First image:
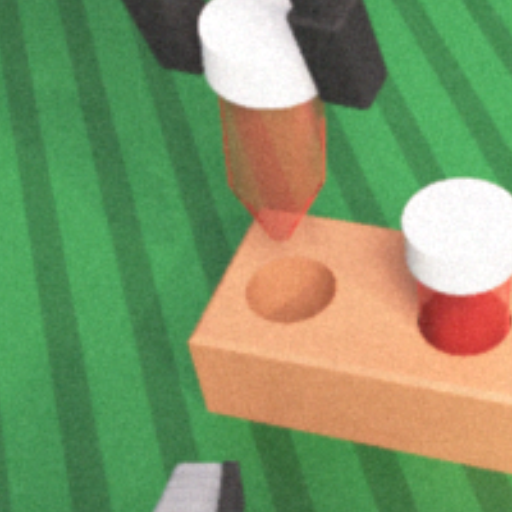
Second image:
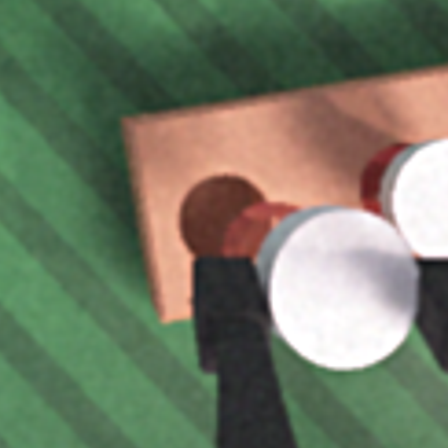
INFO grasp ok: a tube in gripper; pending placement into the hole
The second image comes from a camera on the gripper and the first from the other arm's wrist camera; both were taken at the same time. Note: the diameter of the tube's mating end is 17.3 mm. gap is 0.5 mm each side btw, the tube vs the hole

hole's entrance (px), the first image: (291, 289)
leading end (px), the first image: (280, 233)
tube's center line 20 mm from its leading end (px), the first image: (275, 155)
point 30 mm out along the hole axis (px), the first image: (270, 176)
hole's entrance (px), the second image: (225, 221)
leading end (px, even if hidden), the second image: (247, 242)
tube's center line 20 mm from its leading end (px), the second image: (282, 258)
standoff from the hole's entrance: 18 mm
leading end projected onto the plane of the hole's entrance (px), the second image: (231, 231)
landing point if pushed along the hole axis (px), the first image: (292, 297)

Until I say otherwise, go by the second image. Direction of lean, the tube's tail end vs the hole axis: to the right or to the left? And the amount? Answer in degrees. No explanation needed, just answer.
right, 6 degrees

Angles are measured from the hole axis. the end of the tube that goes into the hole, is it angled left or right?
left

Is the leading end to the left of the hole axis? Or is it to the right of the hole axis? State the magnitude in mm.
right, 1 mm

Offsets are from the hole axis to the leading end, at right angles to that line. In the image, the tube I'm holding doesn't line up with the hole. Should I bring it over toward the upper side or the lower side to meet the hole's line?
upper
